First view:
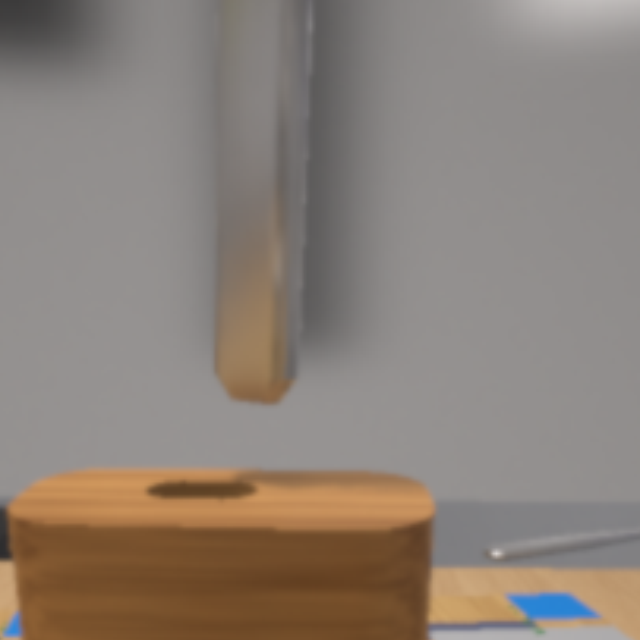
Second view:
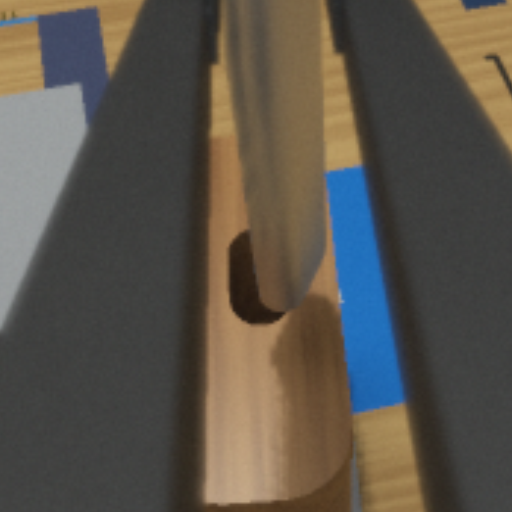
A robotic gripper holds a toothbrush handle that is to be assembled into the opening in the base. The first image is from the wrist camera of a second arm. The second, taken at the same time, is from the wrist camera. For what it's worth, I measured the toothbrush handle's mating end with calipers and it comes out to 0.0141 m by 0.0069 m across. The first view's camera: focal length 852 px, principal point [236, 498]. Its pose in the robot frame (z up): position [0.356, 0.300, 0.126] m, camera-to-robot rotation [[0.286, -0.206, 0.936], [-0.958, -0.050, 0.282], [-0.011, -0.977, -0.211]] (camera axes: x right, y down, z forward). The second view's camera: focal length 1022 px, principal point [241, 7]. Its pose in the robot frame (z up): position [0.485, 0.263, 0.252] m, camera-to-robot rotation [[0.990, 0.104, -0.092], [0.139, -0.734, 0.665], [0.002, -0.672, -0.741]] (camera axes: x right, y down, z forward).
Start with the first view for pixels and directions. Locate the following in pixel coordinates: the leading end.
[255, 400]
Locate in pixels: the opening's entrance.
[201, 489]
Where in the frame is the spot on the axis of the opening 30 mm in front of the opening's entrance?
[195, 290]
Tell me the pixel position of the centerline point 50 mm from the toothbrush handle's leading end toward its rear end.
[263, 41]
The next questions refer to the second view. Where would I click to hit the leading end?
[293, 279]
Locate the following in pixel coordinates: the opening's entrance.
[259, 274]
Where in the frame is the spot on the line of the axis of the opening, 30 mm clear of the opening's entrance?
[245, 173]
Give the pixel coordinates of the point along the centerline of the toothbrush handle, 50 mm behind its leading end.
[277, 80]
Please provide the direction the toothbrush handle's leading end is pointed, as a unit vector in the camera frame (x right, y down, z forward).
[0.07, 0.64, 0.76]
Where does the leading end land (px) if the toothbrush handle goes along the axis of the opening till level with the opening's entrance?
[296, 318]
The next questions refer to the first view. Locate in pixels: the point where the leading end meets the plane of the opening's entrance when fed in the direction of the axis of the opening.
[256, 480]
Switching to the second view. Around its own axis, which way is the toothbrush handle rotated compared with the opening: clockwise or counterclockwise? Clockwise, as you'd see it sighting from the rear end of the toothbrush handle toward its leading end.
clockwise
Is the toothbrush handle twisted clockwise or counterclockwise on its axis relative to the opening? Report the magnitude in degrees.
clockwise, 29 deg
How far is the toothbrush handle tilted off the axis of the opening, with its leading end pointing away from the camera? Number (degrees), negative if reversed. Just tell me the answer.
2
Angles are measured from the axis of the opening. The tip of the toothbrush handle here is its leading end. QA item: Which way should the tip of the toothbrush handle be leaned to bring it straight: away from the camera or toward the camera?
The tip should be leaned 2° toward the camera.
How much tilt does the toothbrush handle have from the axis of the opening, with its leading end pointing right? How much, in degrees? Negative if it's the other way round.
0
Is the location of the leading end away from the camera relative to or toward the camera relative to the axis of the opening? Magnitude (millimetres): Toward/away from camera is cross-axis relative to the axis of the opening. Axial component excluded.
toward, 8 mm
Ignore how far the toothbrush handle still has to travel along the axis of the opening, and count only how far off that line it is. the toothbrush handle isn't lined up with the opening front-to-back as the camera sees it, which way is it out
forward, toward the camera
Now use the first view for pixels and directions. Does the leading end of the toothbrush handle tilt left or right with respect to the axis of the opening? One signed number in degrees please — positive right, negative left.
-2
